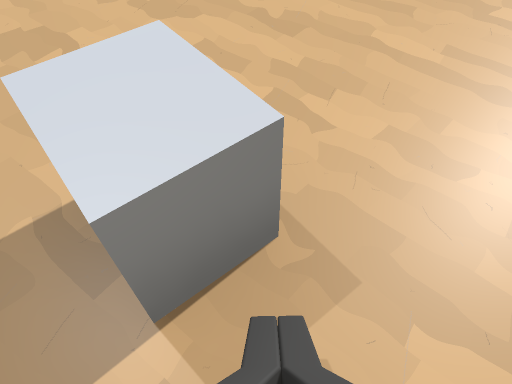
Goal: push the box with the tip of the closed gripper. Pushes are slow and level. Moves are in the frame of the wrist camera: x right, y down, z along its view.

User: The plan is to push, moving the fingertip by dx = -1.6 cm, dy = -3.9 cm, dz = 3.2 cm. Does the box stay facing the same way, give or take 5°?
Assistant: No

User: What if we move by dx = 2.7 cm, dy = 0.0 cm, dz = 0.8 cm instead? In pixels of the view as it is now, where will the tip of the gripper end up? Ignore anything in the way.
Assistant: (358, 326)

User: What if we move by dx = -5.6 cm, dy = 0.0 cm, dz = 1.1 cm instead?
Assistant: (106, 323)

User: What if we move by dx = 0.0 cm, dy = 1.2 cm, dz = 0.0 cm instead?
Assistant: (275, 376)

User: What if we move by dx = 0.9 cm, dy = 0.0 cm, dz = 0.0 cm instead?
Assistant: (307, 336)

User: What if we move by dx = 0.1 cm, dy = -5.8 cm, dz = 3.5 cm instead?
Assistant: (273, 157)
